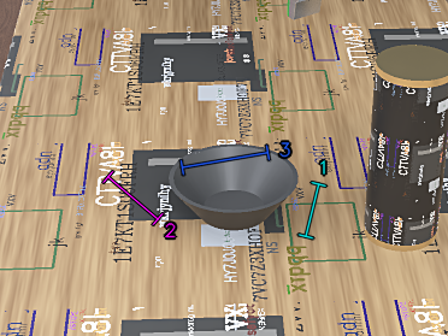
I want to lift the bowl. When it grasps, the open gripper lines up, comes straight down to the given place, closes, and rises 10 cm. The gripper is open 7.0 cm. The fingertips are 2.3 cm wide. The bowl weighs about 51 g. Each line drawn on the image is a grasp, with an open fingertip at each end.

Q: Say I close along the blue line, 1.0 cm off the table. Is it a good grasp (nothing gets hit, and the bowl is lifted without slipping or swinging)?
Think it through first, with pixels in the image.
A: Open fingertips: (182, 167) and (267, 152)
Way in: clear.
The fingers overlap it by 2.0 cm from their tips.
They only catch its edge, so the first finger pushes it aside.
Answer: No
